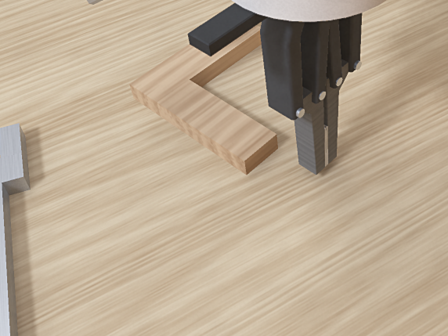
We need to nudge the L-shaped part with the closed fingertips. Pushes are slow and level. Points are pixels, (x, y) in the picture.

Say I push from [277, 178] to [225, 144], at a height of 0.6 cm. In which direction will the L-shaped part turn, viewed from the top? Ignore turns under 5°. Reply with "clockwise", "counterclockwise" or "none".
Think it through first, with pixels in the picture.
In the picture, it goes mostly left.
The center of mass is at [206, 88].
The push's line passes below the center of mass.
Pushing left, below the center of mass, turns it clockwise.
Answer: clockwise
